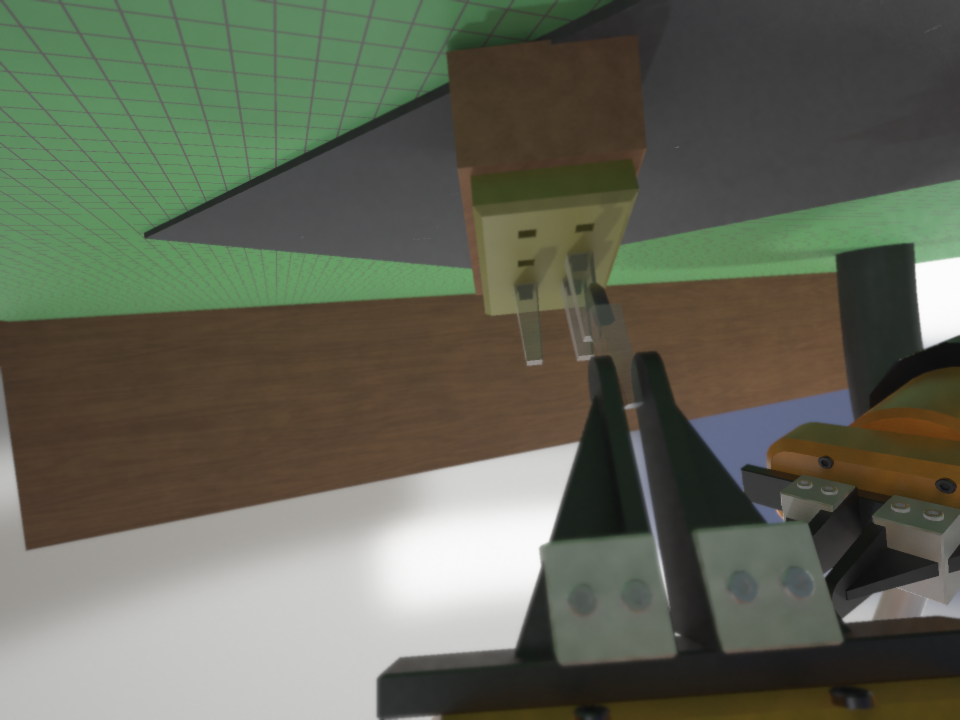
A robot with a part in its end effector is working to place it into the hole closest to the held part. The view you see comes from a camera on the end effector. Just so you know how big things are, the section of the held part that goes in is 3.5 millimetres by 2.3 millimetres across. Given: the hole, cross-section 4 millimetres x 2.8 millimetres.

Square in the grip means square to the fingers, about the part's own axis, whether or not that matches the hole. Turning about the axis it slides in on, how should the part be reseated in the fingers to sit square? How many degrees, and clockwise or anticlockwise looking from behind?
16 degrees anticlockwise
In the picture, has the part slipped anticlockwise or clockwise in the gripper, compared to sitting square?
clockwise
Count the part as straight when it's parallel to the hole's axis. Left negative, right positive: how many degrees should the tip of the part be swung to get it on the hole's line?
7°
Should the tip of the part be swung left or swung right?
It should be swung right.
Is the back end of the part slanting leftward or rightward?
It slants rightward.
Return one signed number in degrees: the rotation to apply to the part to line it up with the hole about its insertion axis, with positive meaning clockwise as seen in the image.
-16
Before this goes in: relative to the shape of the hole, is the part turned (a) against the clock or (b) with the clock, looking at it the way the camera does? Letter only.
b
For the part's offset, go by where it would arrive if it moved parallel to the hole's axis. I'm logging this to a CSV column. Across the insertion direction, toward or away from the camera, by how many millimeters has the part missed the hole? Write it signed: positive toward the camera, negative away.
-3
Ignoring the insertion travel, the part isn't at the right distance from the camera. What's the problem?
It's too far from the camera.
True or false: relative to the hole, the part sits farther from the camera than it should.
True
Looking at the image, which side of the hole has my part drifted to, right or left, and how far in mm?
Left, 1 mm
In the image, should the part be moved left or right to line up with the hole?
Right
